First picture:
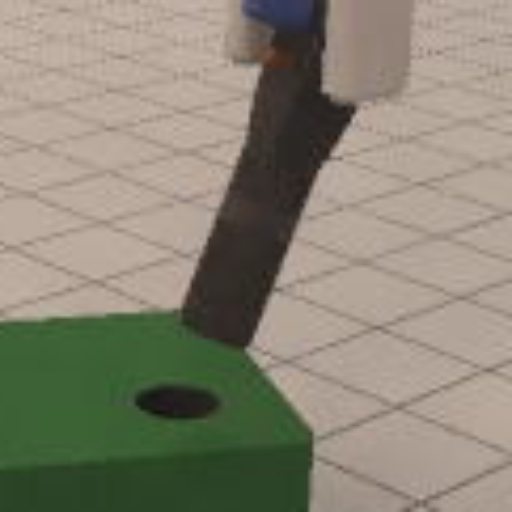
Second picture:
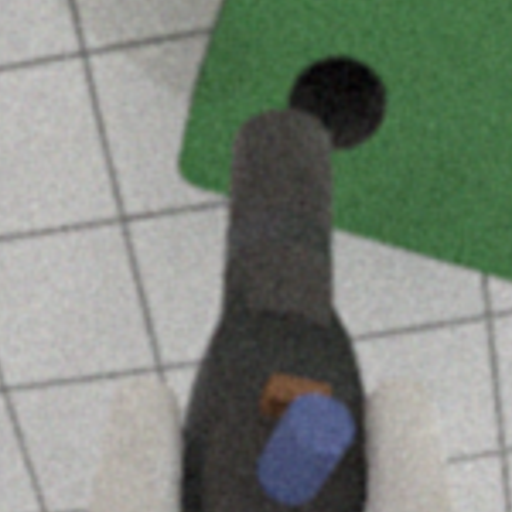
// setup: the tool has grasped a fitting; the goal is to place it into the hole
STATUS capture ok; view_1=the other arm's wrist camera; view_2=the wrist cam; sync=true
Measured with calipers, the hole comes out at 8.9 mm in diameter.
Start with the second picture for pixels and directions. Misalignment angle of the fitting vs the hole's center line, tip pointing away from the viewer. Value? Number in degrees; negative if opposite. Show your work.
Tip at [282, 144]
30 mm back along its center line: [273, 438]
If it were straight, that would be at [285, 309]
The difference has a component of 144.8 px away from the viewer
At about 13.2 px/mm, that's 144.8 / 13.2 = 11.0 mm
Its tail end leans asin(11.0 / 30) = 22° that way, so its tip points toward the viewer
=> -22
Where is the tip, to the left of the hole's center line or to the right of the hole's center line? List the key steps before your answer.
Tip at [282, 144], hole at [337, 103]
Gap along the axis ≈ 9.8 mm
Pushed straight in, it lands at [281, 108]
Its miss has a component of 56.5 px to the left
Scale that way ≈ 10.79 px/mm
Offset = 56.5 / 10.79 = 5.2 mm
=> Left
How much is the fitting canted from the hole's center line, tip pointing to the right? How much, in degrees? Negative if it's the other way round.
4
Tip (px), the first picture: [212, 334]
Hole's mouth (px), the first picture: [177, 402]
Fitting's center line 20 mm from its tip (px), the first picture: [280, 160]
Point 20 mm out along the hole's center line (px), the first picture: [184, 230]
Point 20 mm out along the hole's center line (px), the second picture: [350, 183]
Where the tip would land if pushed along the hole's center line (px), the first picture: [208, 418]
